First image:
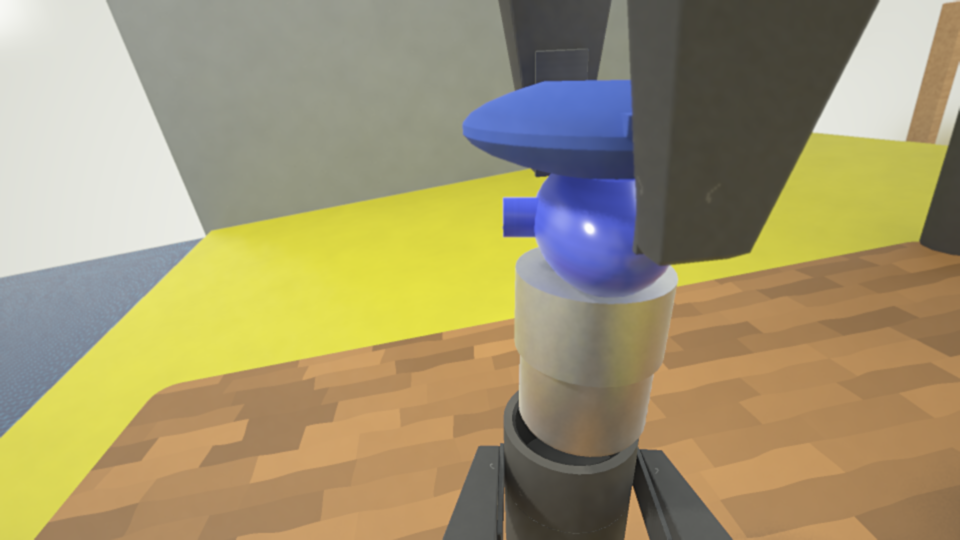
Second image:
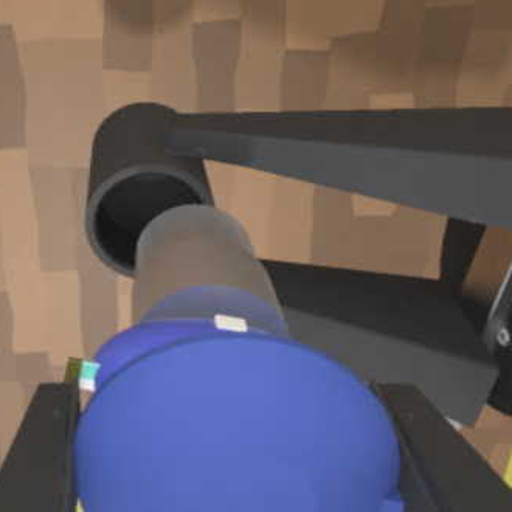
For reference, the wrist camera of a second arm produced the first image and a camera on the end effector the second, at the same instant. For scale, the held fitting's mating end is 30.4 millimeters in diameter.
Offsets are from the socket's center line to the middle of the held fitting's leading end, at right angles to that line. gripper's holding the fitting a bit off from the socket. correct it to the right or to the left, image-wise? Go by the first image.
to the left
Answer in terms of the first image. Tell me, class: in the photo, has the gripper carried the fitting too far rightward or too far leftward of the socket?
It has carried it too far rightward.
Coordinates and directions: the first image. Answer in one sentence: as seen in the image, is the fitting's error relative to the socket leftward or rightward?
Its error is rightward.
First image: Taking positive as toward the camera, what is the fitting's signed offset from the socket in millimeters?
+10.3 mm
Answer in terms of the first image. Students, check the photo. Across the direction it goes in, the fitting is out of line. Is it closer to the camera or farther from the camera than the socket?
Closer
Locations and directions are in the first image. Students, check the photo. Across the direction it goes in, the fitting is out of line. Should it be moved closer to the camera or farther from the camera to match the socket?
Farther
